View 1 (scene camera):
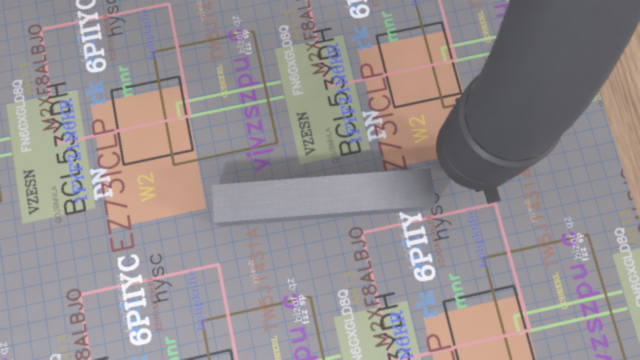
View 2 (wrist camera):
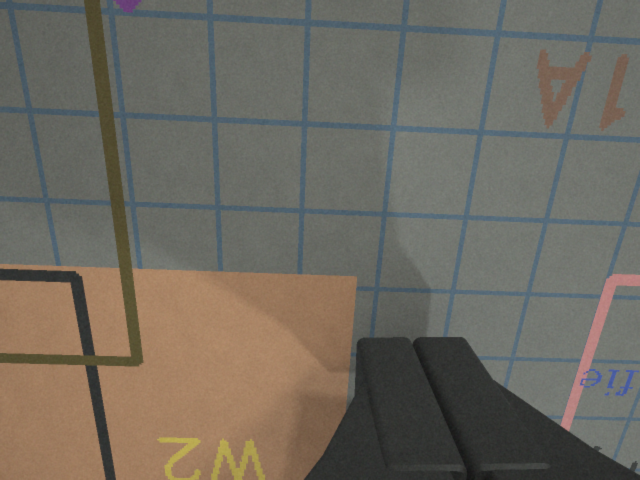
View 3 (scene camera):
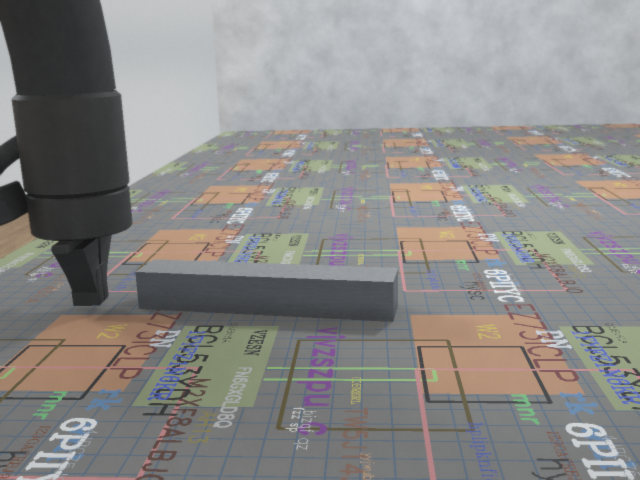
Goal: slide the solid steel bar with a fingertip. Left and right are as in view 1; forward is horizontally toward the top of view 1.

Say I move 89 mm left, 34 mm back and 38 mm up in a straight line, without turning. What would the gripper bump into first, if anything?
The solid steel bar
